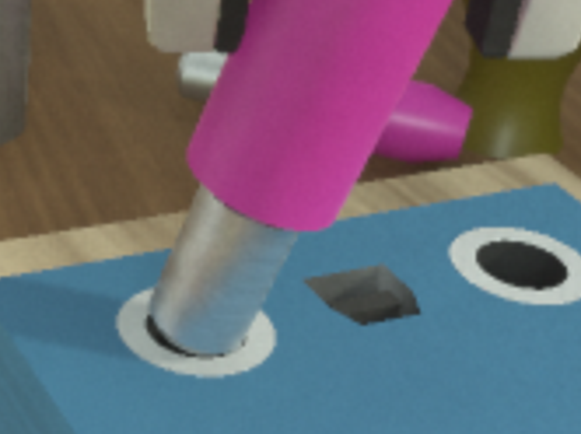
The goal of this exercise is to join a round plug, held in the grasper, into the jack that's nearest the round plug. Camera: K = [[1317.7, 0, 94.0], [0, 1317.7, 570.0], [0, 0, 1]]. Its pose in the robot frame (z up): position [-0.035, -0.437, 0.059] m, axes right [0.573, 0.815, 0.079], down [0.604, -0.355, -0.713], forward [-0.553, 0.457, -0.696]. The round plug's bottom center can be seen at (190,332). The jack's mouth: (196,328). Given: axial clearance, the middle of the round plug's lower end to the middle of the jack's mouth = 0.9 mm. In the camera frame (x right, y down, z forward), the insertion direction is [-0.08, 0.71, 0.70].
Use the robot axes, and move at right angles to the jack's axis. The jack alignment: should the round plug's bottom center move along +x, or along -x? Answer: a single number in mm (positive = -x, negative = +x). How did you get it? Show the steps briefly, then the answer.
Move right ≈ 0.4 mm, along [0.68, 0.73, 0.00]
Move farther from the camera ≈ 2.0 mm, along [-0.73, 0.68, 0.00]
x: 0.4 × 0.68 + 2.0 × -0.73 = -1.2 mm
Answer: 1.2

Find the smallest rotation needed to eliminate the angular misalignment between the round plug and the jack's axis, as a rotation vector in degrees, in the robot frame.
[11, -9, 0]

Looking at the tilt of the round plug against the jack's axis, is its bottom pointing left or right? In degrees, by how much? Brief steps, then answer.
Bottom at (190,332)
20 mm back along its center line: (298,107)
If it were straight, that would be at (228,91)
The difference has a component of 71.9 px right
At about 14.35 px/mm, that's 71.9 / 14.35 = 5.0 mm
Its tail end leans asin(5.0 / 20) = 14° that way, so its bottom points left
Answer: left, 14°

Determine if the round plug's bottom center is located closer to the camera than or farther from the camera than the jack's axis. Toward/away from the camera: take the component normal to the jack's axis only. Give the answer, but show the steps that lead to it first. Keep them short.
Bottom at (190,332), jack at (196,328)
Gap along the axis ≈ 0.9 mm
Pushed straight in, it lands at (189,341)
Its miss has a component of 13.7 px closer to the camera
Scale that way ≈ 6.93 px/mm
Offset = 13.7 / 6.93 = 2.0 mm
Answer: closer

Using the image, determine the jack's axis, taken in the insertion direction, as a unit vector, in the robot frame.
[0.00, 0.00, -1.00]

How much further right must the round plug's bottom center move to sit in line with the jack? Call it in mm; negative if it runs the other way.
0.4

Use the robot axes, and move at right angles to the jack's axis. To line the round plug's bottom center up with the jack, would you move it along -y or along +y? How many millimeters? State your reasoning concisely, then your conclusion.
Move right ≈ 0.4 mm, along [0.68, 0.73, 0.00]
Move farther from the camera ≈ 2.0 mm, along [-0.73, 0.68, 0.00]
y: 0.4 × 0.73 + 2.0 × 0.68 = 1.7 mm
Answer: +y, 1.7 mm

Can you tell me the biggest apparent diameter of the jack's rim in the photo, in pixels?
102 px

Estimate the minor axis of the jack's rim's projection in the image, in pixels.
57 px

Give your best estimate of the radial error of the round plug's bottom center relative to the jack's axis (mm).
2.0 mm
